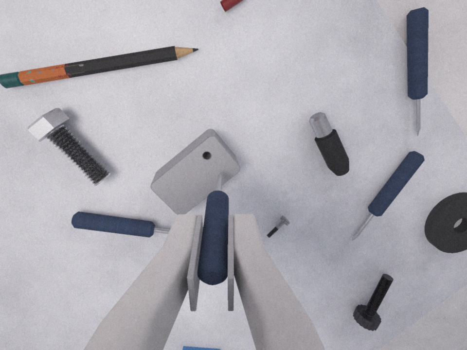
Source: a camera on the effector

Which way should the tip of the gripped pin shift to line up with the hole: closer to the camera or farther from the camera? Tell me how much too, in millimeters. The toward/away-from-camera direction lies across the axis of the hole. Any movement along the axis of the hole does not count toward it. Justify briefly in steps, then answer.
Tip at (219, 173), hole at (206, 155)
Gap along the axis ≈ 5.0 mm
Pushed straight in, it lands at (219, 170)
Its miss has a component of 16.1 px farther from the camera
Scale that way ≈ 1.71 px/mm
Offset = 16.1 / 1.71 = 9.4 mm
Answer: 9.4 mm closer
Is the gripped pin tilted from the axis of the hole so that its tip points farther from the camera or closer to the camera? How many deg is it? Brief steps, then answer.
If it were straight, the gripped pin would be seen about 20° from end-on
It's seen about 28° from end-on
Its rear end leans 28 - 20 = 8° farther from the camera, so its tip points closer to the camera
Answer: 8 degrees closer
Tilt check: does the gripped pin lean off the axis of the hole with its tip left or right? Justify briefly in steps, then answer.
Tip at (219, 173)
50 mm back along its center line: (215, 233)
If it were straight, that would be at (228, 217)
The difference has a component of 14.5 px left
At about 2.55 px/mm, that's 14.5 / 2.55 = 5.7 mm
Its rear end leans asin(5.7 / 50) = 7° that way, so its tip points right
Answer: Right
